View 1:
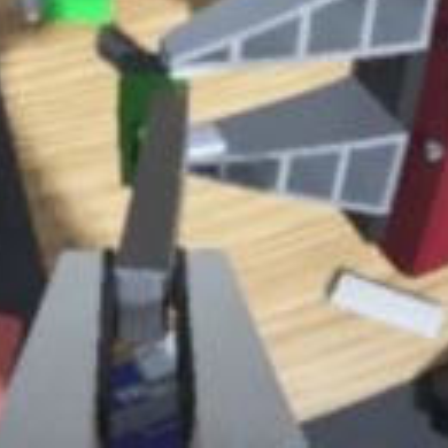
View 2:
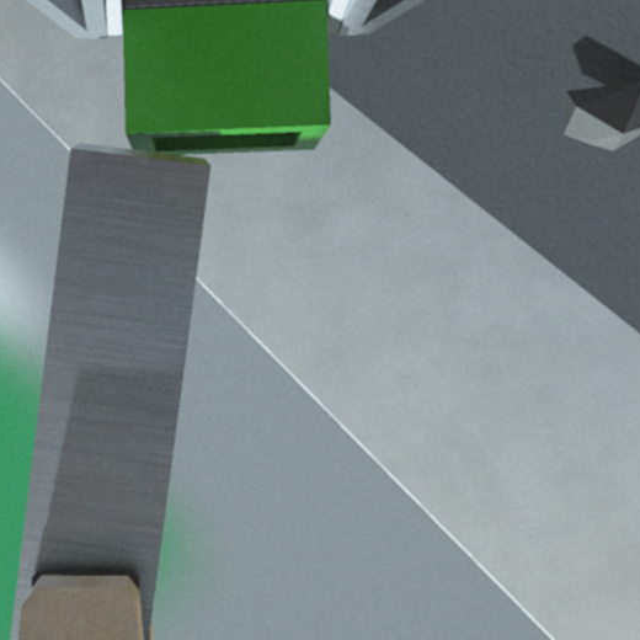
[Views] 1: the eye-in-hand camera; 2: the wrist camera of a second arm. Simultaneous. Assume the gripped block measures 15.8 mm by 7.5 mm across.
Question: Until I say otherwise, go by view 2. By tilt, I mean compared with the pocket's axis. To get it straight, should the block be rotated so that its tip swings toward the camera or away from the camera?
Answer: Away from the camera

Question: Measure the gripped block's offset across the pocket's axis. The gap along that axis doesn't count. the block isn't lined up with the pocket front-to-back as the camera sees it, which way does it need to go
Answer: back, away from the camera

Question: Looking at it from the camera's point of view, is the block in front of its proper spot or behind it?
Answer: front

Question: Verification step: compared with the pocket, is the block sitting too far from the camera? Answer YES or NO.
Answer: NO

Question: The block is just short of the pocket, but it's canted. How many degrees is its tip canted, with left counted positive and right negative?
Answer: -9°

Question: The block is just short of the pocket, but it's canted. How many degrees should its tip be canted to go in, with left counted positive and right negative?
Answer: +9°

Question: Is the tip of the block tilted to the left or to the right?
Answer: The tip is tilted to the right.

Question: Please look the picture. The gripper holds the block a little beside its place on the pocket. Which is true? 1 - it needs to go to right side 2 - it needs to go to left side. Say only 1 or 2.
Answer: 1

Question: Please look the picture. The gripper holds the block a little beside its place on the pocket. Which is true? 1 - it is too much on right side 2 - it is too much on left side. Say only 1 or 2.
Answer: 2

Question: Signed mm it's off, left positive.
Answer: 9.7 mm
